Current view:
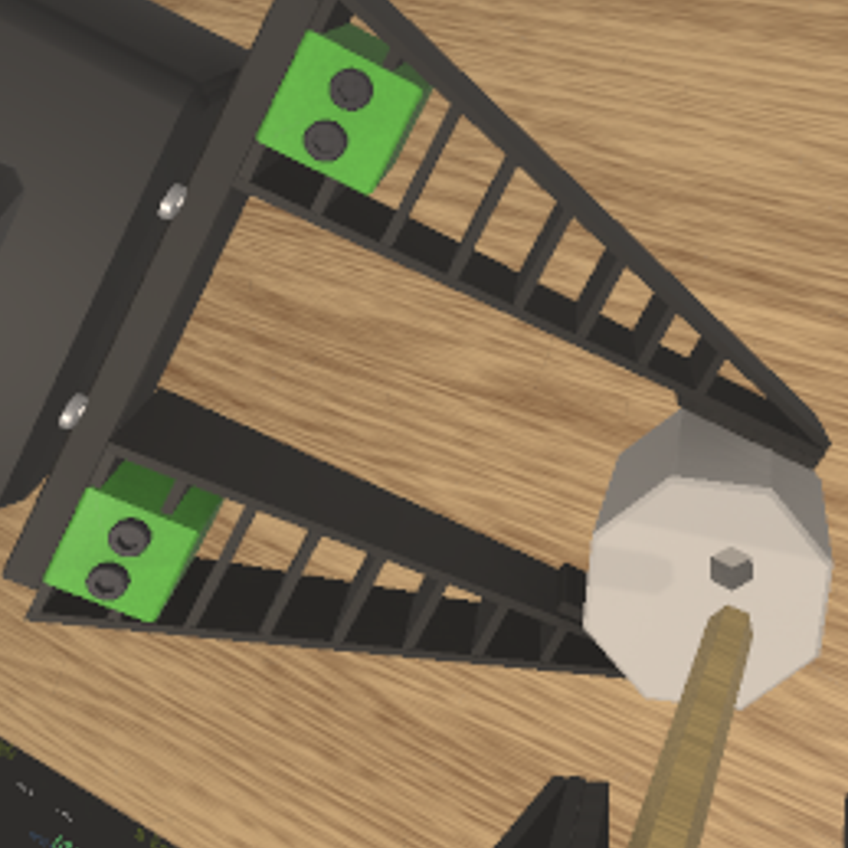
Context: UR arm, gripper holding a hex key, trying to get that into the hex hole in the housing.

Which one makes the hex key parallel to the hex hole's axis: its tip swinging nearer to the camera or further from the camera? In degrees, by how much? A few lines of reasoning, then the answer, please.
If it were straight, the hex key would be seen about 28° from end-on
It's seen about 25° from end-on
Its tail end leans 28 - 25 = 3° nearer to the camera, so its tip points further from the camera
Answer: Nearer, 3°
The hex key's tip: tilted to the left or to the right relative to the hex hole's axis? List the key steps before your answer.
Tip at (731, 626)
30 mm back along its center line: (697, 737)
If it were straight, that would be at (725, 757)
The difference has a component of 29.4 px to the left
At about 8.95 px/mm, that's 29.4 / 8.95 = 3.3 mm
Its tail end leans asin(3.3 / 30) = 6° that way, so its tip points to the right
Answer: Right
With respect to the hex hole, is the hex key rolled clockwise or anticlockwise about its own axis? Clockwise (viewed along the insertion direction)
Anticlockwise
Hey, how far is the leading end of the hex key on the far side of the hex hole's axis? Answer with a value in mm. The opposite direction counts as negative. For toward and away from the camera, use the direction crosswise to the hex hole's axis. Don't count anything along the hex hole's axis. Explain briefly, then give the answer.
Tip at (731, 626), hex hole at (731, 568)
Gap along the axis ≈ 13.4 mm
Pushed straight in, it lands at (733, 581)
Its miss has a component of 13.2 px further from the camera
Scale that way ≈ 6.31 px/mm
Offset = 13.2 / 6.31 = 2.1 mm
Answer: 2.1
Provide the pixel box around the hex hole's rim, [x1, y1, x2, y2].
[710, 547, 752, 589]
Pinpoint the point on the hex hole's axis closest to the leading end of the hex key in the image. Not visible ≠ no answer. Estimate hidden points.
(729, 611)
